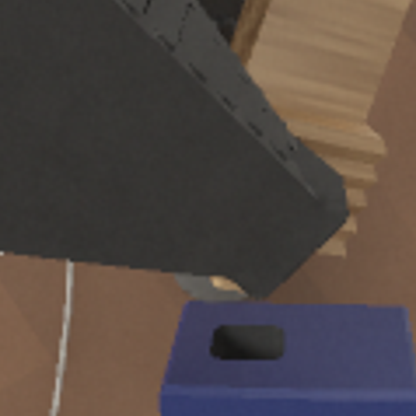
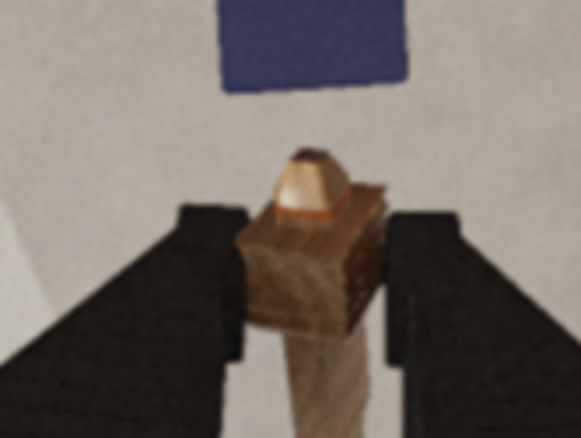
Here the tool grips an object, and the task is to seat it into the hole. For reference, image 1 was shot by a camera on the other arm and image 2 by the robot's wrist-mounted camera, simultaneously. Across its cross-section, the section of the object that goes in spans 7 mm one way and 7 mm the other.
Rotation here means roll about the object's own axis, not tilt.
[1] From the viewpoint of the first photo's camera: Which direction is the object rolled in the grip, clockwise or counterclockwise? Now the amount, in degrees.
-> Counterclockwise, 20°
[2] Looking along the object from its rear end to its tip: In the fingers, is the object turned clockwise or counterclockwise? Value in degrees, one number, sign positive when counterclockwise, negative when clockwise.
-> +20
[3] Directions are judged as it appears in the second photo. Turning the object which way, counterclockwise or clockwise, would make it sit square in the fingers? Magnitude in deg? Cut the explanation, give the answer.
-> Counterclockwise, 20°
